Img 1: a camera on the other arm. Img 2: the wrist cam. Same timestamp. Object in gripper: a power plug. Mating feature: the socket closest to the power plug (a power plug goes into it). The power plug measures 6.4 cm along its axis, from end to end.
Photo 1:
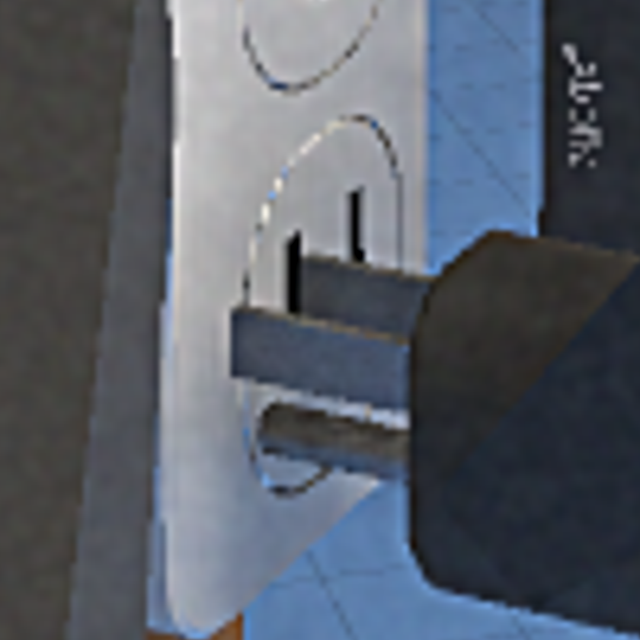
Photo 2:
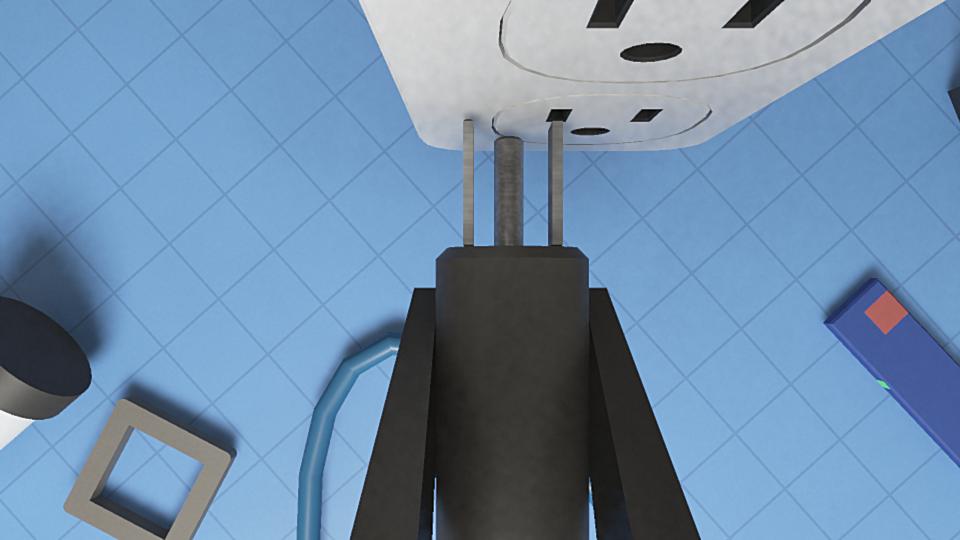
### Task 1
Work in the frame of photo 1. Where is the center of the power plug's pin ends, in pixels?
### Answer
(266, 365)
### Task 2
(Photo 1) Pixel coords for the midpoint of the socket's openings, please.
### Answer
(324, 304)
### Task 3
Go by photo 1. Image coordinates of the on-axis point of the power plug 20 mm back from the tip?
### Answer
(471, 409)
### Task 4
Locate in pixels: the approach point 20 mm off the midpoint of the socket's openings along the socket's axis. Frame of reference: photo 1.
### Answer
(523, 344)
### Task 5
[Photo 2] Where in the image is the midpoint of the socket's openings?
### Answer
(596, 123)
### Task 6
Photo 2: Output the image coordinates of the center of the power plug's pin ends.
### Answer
(510, 130)
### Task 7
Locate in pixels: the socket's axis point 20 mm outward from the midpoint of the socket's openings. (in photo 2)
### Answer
(596, 253)
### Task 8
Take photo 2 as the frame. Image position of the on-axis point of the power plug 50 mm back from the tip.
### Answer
(510, 456)
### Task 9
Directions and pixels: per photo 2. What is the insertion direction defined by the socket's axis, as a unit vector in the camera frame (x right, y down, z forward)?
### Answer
[0.00, -1.00, 0.01]
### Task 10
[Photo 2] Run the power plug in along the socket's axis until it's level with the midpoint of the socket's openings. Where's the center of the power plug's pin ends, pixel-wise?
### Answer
(510, 124)
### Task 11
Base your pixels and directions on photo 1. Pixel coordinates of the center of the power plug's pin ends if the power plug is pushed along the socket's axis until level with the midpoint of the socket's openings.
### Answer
(256, 363)
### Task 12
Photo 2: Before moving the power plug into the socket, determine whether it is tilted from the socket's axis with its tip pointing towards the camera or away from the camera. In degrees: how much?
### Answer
0°
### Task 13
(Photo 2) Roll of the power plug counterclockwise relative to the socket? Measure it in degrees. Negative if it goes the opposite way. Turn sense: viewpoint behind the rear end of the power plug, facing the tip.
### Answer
0
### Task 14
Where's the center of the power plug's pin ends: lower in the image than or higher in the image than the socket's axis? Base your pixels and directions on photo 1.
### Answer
Lower
